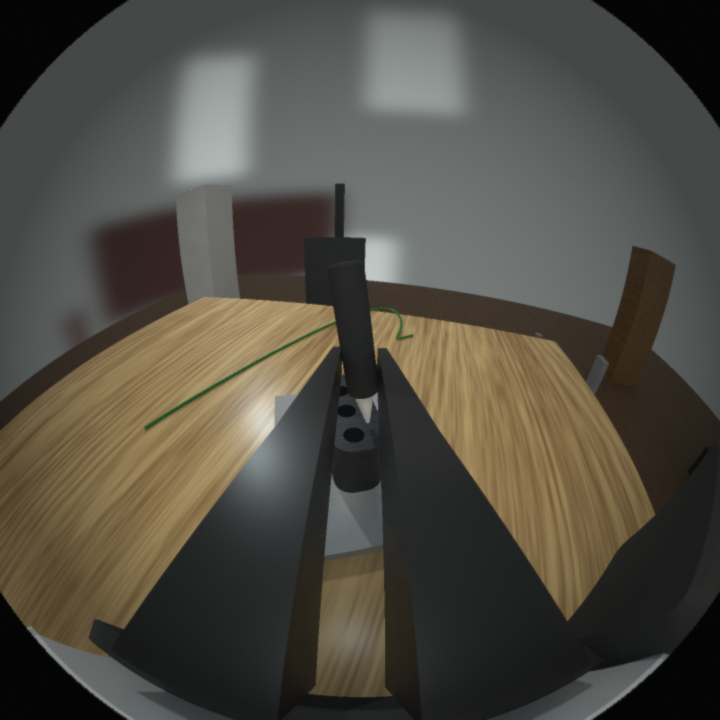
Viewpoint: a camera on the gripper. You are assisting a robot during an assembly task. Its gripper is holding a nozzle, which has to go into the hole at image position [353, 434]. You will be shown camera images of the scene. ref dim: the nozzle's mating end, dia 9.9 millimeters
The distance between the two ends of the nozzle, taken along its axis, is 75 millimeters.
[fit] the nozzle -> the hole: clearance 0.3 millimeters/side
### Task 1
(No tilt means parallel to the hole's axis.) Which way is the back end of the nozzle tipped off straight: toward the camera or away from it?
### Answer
The back end is tipped away from the camera.

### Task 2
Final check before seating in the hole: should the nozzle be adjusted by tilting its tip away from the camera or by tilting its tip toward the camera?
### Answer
It should be adjusted by tilting its tip 5° away from the camera.

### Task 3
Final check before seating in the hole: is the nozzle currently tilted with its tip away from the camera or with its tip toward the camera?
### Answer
It is tilted with its tip 5° toward the camera.

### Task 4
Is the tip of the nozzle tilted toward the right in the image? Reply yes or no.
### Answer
yes

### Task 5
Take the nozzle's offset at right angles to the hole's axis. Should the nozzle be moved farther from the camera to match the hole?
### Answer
No

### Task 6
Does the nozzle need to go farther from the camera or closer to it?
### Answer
Closer to the camera, by 6.3 mm.

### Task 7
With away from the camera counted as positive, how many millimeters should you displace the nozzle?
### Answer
-6.3 mm

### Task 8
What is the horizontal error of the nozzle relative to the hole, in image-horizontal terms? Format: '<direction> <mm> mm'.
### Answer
right 6.5 mm

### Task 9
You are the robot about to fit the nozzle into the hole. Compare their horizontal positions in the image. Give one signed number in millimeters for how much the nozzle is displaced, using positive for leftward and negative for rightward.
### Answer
-6.5 mm

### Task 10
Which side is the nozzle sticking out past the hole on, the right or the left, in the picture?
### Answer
right
